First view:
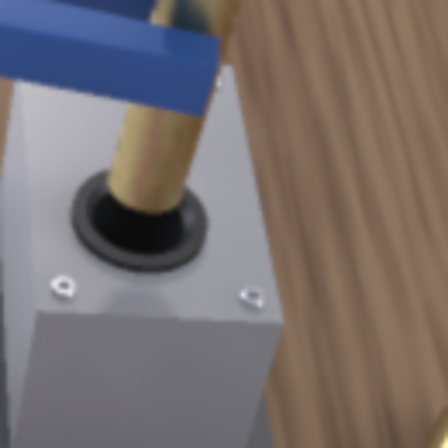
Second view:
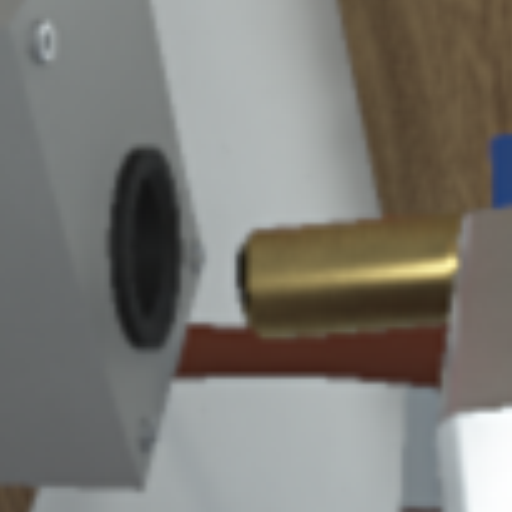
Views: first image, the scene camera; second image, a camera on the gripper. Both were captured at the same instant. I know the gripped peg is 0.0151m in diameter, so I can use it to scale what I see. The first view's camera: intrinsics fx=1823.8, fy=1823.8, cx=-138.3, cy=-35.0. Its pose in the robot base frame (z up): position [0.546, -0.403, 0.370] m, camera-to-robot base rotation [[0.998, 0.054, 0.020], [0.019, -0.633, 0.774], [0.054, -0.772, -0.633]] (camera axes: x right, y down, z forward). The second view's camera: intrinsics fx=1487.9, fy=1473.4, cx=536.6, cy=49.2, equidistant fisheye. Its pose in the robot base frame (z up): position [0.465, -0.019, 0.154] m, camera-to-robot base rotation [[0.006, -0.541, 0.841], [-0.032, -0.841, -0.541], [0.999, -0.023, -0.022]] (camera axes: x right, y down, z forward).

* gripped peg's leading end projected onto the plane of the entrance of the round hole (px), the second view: [159, 284]
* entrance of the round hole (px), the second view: [155, 248]
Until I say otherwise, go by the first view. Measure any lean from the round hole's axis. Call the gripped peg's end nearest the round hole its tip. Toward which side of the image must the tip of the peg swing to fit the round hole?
Right
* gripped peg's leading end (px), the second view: [245, 285]
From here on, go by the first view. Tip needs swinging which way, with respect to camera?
Away from the camera.
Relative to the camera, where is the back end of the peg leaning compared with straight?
Away from the camera
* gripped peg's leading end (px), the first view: [142, 192]
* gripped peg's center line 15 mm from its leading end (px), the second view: [355, 276]
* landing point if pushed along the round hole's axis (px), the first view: [133, 233]
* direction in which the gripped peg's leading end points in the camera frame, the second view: [-0.99, 0.10, -0.01]
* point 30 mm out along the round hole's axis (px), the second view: [374, 247]
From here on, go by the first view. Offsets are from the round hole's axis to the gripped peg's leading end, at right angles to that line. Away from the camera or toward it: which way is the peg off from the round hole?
toward
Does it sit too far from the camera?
No.
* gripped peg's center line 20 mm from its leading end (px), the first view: [165, 116]
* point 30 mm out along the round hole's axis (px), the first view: [163, 109]
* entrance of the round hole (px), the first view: [140, 215]
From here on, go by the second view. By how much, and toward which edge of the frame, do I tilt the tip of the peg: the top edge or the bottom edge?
4.6° toward the top edge
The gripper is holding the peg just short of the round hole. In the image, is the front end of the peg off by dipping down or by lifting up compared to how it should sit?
down
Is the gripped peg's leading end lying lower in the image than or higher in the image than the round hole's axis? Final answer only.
lower
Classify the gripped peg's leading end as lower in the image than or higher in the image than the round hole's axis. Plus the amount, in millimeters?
lower, 5.0 mm
